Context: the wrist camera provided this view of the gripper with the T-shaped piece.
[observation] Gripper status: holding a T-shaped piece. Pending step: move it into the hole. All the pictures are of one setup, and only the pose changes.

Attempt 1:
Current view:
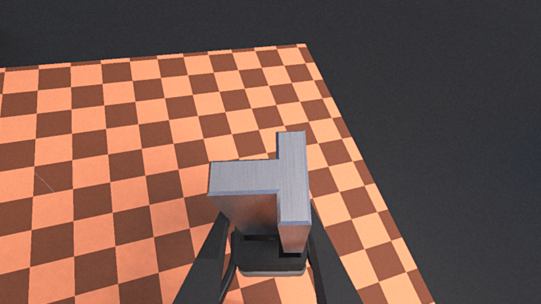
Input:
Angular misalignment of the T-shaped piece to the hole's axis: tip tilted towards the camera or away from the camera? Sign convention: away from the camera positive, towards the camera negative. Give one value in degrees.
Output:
6
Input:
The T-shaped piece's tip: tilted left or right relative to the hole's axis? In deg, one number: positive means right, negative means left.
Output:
2
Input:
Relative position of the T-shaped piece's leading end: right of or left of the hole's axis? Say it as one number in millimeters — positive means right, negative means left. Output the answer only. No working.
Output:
2.3
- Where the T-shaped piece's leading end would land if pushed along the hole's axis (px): (273, 228)
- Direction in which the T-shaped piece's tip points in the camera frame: [0.08, 0.37, 0.93]

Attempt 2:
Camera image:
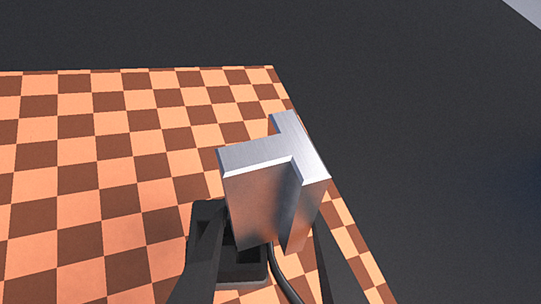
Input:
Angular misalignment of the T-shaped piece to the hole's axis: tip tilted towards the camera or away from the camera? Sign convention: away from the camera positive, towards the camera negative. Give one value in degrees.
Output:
0
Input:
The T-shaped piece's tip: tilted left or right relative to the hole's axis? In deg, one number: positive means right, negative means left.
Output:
0
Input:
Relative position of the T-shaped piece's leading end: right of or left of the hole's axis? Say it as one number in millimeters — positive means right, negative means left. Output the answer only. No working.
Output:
22.8
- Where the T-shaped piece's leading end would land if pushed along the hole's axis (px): (263, 233)
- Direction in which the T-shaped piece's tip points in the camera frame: [-0.03, 0.55, 0.84]

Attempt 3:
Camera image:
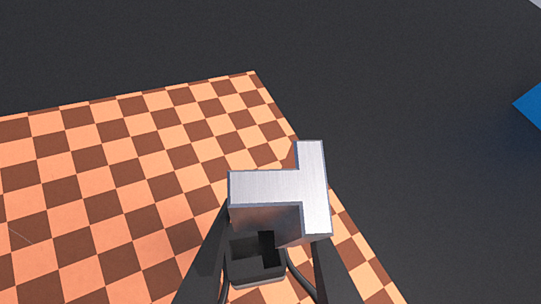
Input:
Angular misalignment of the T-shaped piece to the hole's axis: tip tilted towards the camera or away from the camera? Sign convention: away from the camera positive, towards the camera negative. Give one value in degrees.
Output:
12
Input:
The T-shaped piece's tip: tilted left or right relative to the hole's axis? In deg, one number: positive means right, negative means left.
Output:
-4
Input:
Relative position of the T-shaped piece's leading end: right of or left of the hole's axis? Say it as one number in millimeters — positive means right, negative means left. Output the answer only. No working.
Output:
9.1
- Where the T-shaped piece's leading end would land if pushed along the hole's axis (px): (263, 244)
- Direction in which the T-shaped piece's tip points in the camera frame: [-0.09, 0.29, 0.95]

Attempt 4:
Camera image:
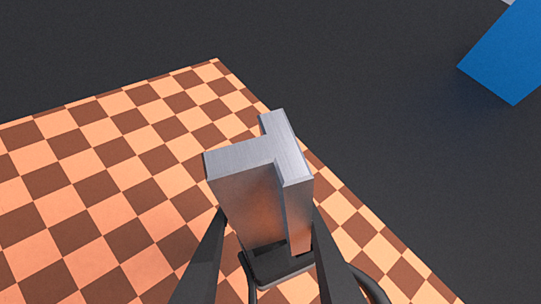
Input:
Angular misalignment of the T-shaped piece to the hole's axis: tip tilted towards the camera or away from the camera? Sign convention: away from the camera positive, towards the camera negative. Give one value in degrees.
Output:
-3
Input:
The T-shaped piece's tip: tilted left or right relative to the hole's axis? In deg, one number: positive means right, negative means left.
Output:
7
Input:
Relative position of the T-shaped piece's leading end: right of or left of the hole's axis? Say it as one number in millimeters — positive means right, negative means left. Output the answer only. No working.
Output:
-3.1
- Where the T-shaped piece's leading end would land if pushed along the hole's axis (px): (271, 240)
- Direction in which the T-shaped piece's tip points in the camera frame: [0.11, 0.53, 0.84]

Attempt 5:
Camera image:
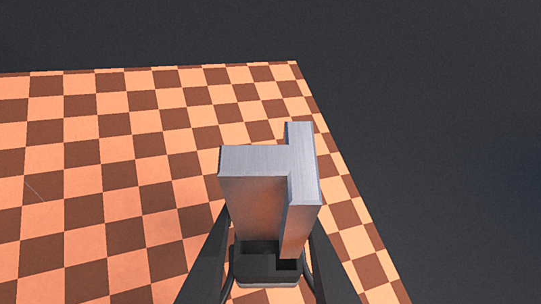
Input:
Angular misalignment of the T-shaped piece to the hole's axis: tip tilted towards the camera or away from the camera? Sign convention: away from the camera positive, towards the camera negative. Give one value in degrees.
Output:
0
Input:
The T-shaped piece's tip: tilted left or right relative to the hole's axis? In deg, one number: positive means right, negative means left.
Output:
0
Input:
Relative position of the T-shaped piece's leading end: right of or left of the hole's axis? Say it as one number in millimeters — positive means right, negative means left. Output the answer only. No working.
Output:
0.1
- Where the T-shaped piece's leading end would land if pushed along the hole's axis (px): (267, 241)
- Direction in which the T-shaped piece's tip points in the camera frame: [0.00, 0.48, 0.88]

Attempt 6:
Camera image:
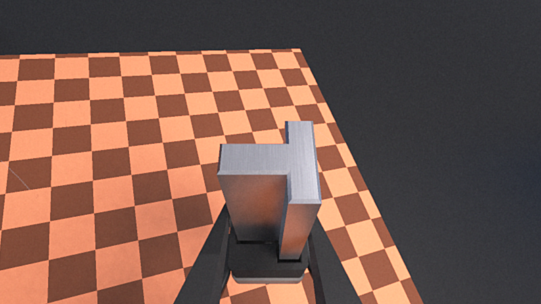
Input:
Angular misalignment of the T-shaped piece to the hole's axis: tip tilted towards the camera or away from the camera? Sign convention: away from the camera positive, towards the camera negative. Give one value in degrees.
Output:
0
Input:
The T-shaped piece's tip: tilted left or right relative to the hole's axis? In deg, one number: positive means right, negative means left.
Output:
0
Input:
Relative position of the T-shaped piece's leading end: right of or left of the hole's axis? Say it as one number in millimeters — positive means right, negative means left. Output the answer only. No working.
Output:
-0.1
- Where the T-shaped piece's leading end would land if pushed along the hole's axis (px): (267, 230)
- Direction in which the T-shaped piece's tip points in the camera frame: [0.00, 0.49, 0.87]

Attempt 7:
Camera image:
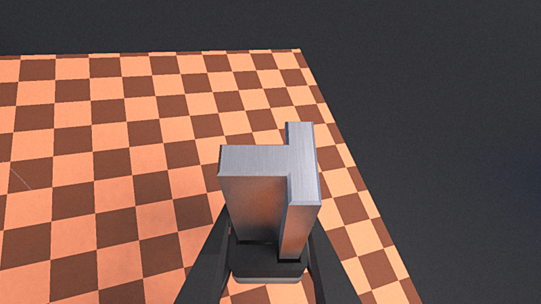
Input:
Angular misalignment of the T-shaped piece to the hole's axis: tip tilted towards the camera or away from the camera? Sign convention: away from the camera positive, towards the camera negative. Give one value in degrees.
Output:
0
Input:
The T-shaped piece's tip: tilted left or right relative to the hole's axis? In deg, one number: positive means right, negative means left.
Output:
0
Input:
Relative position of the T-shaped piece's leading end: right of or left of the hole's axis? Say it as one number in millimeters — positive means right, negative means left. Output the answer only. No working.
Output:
0.0
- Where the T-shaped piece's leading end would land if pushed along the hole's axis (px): (267, 231)
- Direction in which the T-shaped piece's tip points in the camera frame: [0.00, 0.48, 0.88]

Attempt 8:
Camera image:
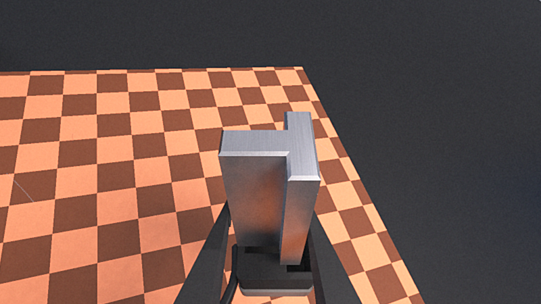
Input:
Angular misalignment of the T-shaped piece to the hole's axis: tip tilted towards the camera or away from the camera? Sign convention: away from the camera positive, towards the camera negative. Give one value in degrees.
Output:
-5
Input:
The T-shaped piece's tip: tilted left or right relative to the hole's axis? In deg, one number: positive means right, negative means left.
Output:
0
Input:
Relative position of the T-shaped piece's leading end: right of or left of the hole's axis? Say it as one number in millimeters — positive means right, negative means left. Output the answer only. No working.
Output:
-5.7
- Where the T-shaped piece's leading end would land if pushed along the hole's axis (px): (267, 237)
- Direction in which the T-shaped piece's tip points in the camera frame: [0.00, 0.61, 0.79]
